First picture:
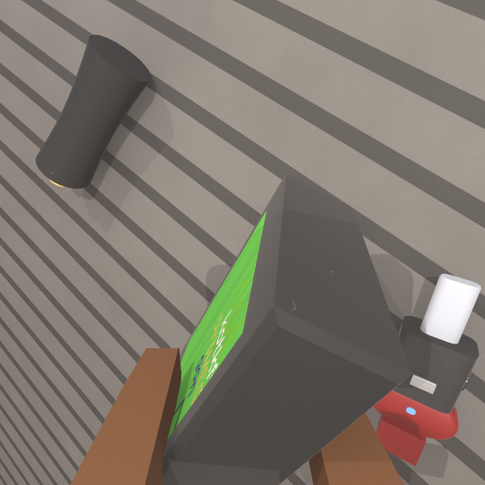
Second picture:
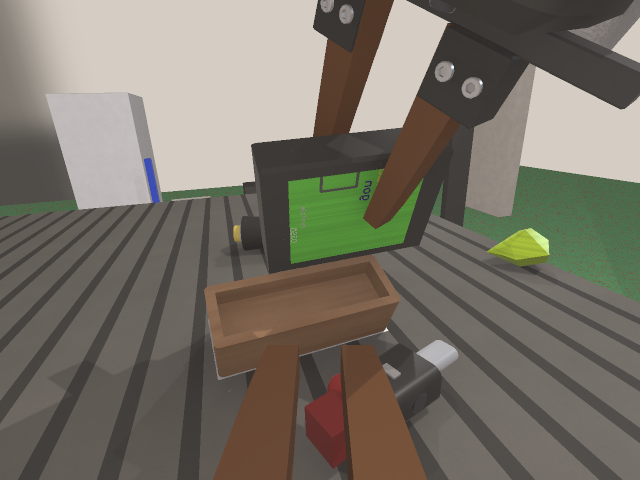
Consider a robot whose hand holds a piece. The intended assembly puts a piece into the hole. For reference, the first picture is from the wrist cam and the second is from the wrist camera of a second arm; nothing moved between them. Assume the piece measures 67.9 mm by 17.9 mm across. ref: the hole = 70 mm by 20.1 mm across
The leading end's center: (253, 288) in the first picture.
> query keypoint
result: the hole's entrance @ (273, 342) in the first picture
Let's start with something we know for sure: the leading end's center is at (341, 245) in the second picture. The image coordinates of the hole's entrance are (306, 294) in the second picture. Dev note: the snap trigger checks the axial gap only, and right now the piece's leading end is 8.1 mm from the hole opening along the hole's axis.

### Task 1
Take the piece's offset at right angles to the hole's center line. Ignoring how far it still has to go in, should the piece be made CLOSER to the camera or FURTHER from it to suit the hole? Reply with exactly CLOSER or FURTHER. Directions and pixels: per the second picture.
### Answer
CLOSER
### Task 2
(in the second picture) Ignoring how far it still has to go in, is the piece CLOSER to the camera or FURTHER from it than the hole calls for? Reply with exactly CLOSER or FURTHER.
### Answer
FURTHER
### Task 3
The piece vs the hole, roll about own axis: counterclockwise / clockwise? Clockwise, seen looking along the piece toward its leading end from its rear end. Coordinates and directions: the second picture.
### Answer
Clockwise
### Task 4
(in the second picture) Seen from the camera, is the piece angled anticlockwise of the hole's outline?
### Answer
No
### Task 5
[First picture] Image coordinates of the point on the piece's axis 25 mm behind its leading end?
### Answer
(241, 355)
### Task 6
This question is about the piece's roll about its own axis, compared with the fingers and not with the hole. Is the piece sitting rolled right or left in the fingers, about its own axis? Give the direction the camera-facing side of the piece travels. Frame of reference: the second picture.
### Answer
Left
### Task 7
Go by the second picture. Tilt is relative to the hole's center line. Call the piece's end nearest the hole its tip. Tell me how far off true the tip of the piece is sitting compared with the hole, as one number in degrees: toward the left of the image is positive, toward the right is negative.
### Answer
-5°
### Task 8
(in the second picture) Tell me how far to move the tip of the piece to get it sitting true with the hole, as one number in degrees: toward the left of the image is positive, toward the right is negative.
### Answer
5°
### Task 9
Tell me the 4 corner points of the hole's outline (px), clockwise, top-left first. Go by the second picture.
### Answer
(215, 292), (369, 261), (390, 295), (223, 337)
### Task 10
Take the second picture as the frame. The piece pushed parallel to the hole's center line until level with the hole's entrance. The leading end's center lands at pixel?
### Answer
(338, 257)
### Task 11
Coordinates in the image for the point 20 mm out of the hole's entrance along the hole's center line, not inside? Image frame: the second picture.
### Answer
(311, 262)
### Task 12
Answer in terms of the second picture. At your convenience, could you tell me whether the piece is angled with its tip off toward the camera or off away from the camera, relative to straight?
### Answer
Away
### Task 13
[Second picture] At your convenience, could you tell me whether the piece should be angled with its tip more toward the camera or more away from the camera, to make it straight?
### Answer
Toward
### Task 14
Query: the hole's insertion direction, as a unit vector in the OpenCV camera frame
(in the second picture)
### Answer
[-0.14, 0.71, 0.70]
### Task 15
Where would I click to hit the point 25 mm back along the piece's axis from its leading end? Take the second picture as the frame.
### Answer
(346, 202)
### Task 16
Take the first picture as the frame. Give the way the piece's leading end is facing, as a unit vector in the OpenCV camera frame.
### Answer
[0.15, -0.47, 0.87]
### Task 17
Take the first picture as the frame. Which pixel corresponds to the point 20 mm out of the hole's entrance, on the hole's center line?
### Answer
(273, 390)
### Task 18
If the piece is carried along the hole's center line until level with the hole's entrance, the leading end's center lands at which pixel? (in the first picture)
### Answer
(255, 274)
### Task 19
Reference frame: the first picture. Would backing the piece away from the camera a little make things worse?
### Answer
No
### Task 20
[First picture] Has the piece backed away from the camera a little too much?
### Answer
No
